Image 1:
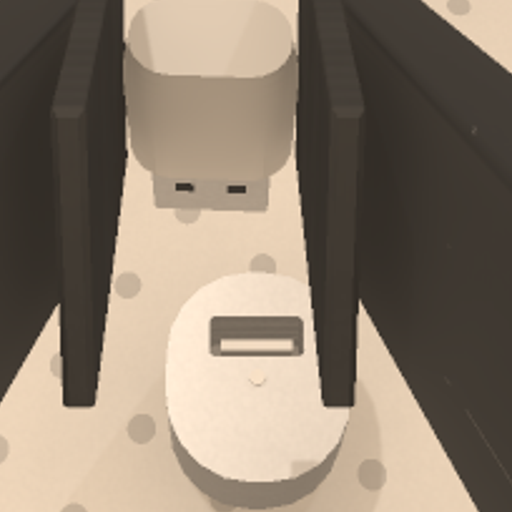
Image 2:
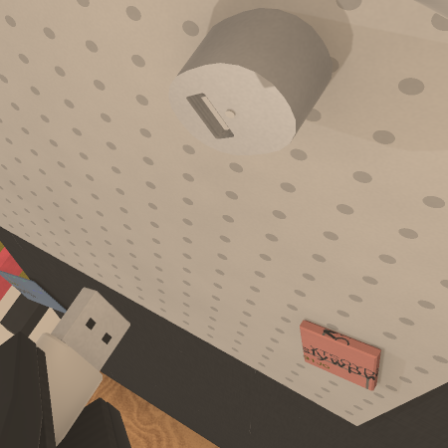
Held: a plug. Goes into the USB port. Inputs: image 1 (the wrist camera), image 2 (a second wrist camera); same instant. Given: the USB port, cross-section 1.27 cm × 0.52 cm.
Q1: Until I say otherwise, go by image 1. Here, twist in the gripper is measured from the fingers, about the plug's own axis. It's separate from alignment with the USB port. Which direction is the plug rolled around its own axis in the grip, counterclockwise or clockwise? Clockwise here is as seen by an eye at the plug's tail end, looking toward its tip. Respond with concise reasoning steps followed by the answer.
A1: Across its tip, its midline runs from [156, 188] to [267, 193]
Square in the fingers, that would run from [155, 191] to [267, 191]
So it's rolled about 2° clockwise
Final answer: clockwise
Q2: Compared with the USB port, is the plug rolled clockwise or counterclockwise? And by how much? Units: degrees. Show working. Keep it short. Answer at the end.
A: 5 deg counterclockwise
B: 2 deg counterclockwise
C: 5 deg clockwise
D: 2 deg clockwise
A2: Across its tip, its midline runs from [156, 188] to [267, 193]
Matched to the USB port, that would run from [155, 191] to [267, 191]
So it's rolled about 2° clockwise
Final answer: D
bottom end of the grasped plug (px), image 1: [211, 191]
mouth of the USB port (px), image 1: [256, 336]
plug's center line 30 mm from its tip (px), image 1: [210, 49]
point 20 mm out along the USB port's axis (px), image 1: [260, 281]
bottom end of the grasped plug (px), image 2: [107, 305]
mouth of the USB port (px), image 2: [210, 117]
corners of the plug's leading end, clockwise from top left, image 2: [83, 286], [96, 290], [131, 324], [117, 319]
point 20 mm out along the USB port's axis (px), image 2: [160, 188]
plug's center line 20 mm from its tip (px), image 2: [50, 388]
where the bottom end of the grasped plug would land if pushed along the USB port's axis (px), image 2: [223, 136]
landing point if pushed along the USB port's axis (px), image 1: [213, 334]
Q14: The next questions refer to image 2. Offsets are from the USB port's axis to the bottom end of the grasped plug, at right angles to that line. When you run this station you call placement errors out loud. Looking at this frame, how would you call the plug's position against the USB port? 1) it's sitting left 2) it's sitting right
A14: 2
